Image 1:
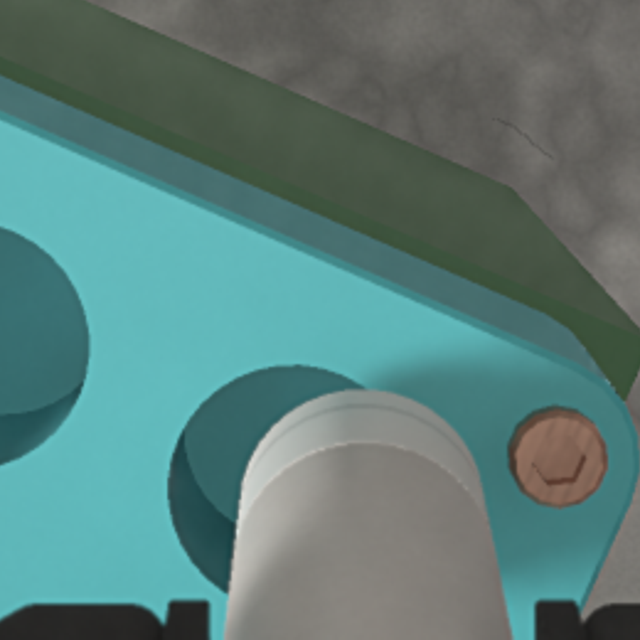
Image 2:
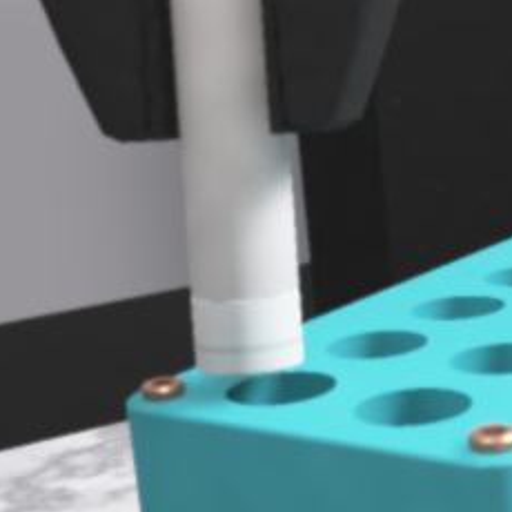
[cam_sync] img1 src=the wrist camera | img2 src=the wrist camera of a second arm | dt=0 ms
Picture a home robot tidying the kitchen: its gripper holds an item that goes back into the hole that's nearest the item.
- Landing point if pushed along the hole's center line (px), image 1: [360, 492]
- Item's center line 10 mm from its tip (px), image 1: [364, 569]
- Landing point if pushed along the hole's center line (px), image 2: [252, 388]
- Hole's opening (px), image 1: [292, 489]
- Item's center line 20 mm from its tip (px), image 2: [239, 218]
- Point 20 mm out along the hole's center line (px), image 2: [265, 241]
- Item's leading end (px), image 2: [250, 366]
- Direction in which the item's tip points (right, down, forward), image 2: [0.06, 1.00, 0.06]
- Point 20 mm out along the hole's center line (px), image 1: [288, 585]

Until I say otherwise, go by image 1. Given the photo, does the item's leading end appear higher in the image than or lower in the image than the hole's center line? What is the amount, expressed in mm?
Lower, 0.2 mm
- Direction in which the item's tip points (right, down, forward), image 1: [0.00, -0.14, 0.99]

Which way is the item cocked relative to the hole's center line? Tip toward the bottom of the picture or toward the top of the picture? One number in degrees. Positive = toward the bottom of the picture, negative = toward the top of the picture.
-5.7

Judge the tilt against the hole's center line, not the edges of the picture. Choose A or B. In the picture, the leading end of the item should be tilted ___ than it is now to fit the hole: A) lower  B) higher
A
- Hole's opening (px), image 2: [281, 388]
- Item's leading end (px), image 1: [361, 504]

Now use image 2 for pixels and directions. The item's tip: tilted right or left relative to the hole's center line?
Left

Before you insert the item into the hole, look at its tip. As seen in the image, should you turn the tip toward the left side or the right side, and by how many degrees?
The right side, 2.2 degrees
